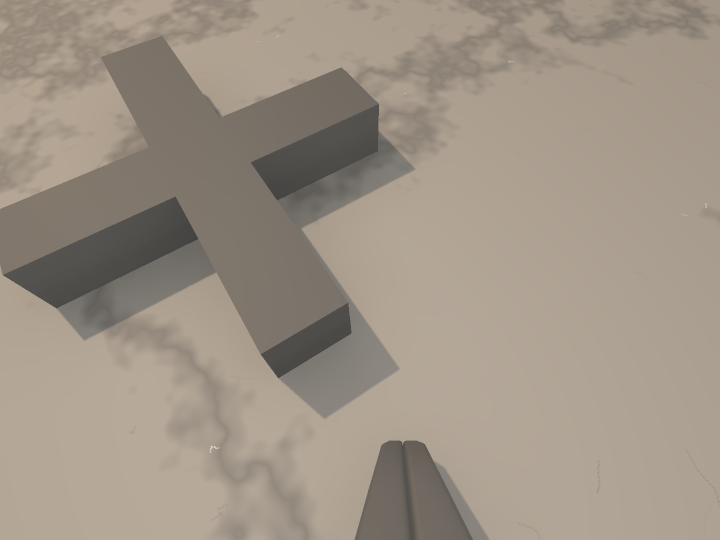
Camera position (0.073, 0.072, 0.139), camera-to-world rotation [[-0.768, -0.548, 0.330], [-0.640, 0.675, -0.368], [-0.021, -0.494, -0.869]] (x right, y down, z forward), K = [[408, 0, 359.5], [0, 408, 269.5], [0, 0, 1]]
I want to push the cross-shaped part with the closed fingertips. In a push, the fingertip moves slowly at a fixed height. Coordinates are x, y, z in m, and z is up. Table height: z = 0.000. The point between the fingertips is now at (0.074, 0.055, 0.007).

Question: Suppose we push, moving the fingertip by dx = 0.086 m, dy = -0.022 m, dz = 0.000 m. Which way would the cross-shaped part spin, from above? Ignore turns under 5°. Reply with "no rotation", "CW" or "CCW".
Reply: no rotation
